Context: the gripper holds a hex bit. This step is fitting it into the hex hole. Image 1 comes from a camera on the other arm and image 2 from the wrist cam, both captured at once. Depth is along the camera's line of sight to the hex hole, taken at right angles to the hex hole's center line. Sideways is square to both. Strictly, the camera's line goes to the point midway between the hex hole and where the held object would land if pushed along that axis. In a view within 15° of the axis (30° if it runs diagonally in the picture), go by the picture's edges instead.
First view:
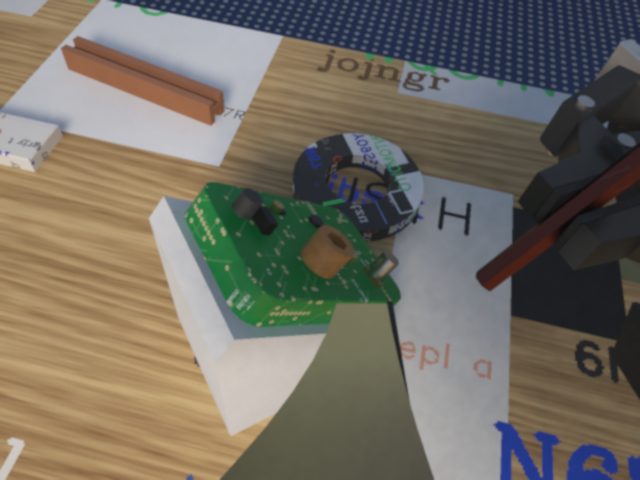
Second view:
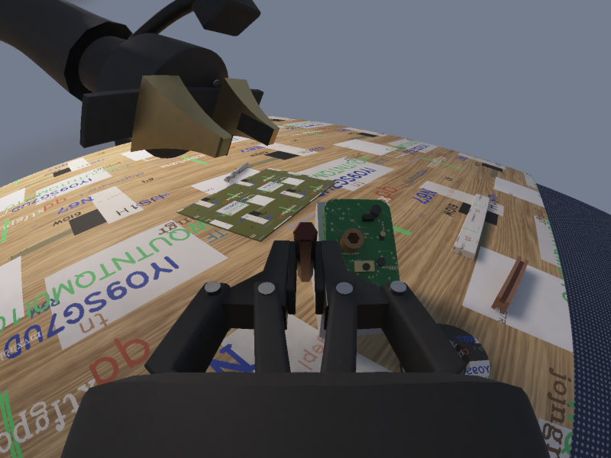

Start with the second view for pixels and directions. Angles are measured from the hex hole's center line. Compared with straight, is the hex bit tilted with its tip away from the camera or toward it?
It's tilted with its tip away from the camera.

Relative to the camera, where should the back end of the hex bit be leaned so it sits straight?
Away from the camera

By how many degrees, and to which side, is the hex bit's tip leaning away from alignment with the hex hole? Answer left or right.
3 degrees, right

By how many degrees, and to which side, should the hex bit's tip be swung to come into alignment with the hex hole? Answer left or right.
3 degrees, left

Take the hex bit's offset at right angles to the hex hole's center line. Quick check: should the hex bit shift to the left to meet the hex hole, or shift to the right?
It should shift to the right.

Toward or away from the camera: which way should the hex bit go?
Away from the camera
